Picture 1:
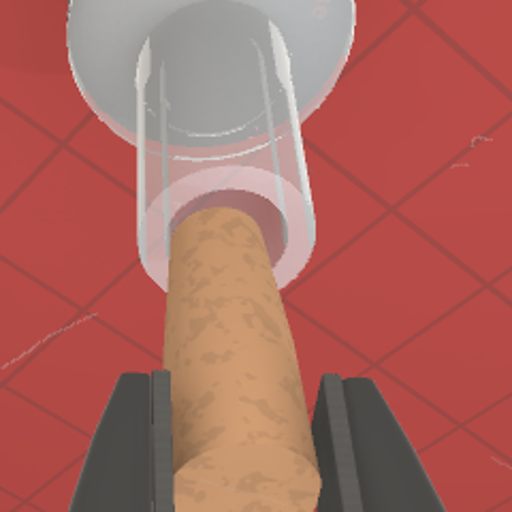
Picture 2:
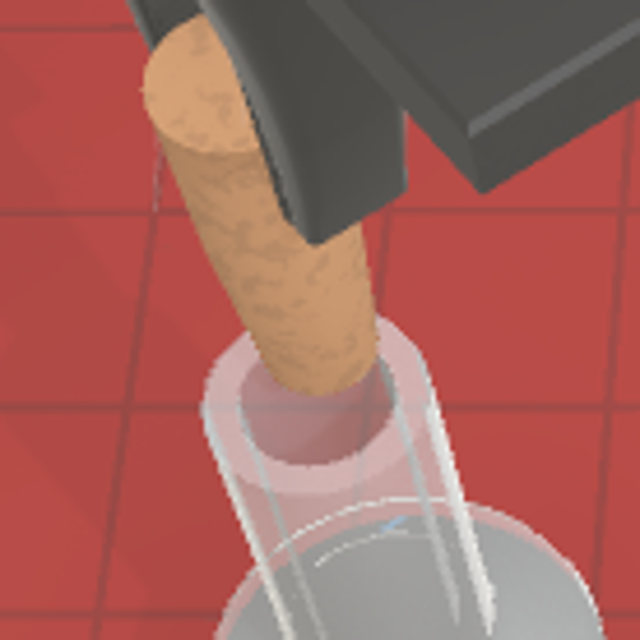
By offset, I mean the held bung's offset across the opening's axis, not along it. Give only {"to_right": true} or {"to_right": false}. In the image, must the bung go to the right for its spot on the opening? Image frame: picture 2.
{"to_right": false}
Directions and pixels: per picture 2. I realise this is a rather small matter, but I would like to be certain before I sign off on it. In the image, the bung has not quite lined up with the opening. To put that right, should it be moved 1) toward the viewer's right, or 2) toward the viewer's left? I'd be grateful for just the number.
2
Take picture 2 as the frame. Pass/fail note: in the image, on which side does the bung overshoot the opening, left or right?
Right
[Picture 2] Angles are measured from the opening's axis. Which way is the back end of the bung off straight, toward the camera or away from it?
Toward the camera, by 2°.
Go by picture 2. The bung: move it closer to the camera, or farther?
Closer
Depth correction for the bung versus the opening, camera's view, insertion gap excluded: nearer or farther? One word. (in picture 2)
nearer
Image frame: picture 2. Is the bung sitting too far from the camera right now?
Yes
